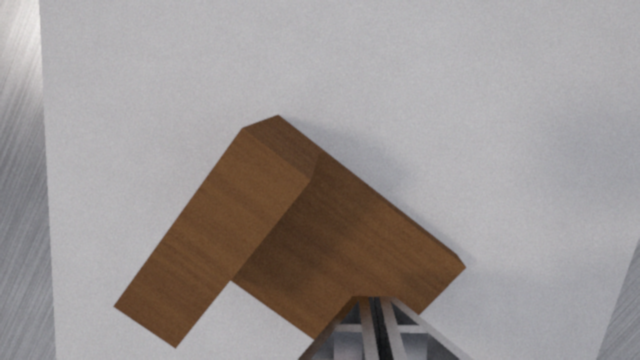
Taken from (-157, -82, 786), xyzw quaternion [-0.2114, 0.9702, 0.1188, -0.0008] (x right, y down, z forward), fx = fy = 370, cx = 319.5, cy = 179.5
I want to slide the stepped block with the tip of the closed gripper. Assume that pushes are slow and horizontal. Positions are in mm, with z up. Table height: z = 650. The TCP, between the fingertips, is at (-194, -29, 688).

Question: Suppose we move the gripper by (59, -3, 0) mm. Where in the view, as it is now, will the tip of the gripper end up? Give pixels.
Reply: (192, 224)

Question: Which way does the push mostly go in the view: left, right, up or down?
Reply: left

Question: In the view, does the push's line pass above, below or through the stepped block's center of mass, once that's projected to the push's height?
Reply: Through it

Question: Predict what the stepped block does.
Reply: It slides along with almost no turn.
